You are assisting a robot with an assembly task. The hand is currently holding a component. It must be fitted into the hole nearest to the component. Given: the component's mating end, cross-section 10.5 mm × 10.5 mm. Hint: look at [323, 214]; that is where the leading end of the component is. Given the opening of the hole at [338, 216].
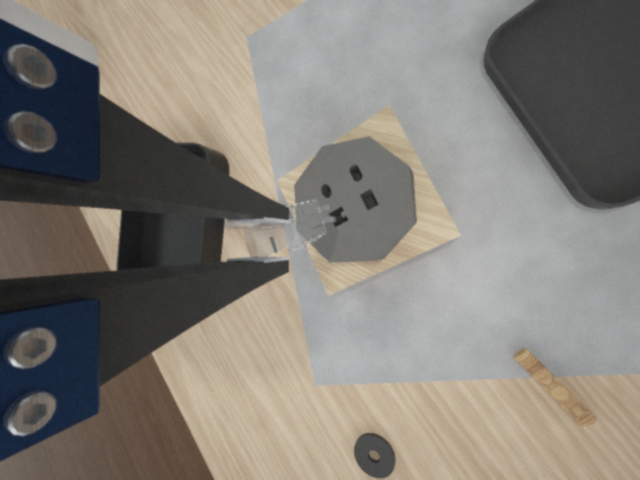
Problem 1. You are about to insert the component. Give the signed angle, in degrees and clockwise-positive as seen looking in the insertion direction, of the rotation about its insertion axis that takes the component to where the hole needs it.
-13°
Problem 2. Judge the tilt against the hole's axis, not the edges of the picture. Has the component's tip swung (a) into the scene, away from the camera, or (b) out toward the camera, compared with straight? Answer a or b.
a
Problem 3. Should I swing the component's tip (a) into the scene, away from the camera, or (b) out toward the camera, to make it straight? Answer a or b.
b
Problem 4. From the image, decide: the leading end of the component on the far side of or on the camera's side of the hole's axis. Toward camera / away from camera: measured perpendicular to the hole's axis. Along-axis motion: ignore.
camera's side
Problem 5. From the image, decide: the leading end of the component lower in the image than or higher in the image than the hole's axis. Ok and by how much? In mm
lower, 1 mm
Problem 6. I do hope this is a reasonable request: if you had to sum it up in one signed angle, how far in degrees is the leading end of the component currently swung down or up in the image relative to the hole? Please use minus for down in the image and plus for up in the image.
+11°
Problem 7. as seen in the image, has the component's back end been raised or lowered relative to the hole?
it's been lowered.
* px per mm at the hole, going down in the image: 1.4
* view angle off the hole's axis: 20 deg
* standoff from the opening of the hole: 31 mm
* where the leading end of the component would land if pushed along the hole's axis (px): [340, 218]
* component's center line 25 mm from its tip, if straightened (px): [305, 211]
